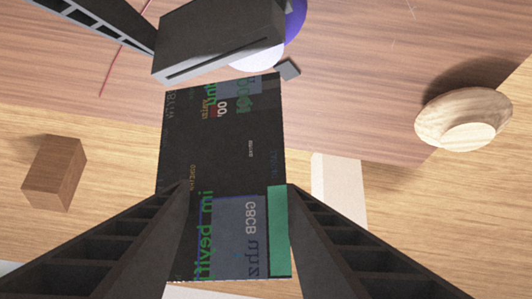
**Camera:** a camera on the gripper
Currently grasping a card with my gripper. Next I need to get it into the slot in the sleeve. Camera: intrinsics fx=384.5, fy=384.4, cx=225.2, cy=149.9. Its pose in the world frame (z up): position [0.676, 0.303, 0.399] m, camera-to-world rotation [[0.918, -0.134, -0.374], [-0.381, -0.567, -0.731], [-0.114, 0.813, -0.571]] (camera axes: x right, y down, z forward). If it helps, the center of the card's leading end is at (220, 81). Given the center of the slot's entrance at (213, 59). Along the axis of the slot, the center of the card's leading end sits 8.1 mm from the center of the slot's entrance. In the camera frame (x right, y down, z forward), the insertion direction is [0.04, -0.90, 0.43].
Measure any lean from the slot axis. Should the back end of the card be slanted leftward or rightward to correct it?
It should be slanted leftward.
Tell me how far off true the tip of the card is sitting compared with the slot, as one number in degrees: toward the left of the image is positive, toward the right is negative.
2°
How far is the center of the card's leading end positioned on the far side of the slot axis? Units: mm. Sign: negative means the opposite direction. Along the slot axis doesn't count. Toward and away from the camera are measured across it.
4.9
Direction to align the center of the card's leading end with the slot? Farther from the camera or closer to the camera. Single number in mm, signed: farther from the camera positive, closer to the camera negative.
-4.9
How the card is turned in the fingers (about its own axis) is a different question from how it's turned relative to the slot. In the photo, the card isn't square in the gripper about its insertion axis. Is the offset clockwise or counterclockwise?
Counterclockwise
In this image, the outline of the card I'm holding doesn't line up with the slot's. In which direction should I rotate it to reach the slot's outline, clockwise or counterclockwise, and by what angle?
Counterclockwise, 16°.
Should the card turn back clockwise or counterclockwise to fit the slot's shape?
counterclockwise
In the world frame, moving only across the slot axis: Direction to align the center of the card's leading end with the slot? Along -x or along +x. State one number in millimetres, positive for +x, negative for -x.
-1.3
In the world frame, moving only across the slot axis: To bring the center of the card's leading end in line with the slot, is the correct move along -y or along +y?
+y
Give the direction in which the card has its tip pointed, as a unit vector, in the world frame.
[-0.03, 0.17, -0.99]
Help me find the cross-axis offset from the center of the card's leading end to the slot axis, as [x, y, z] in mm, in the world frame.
[-1.3, 6.1, 1.1]
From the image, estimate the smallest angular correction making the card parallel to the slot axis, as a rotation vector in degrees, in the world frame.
[0, -2, 0]
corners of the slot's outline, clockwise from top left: (168, 76), (264, 38), (265, 40), (169, 78)
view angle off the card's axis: 53°
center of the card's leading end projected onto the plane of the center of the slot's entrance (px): (221, 67)
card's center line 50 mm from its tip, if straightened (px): (214, 186)
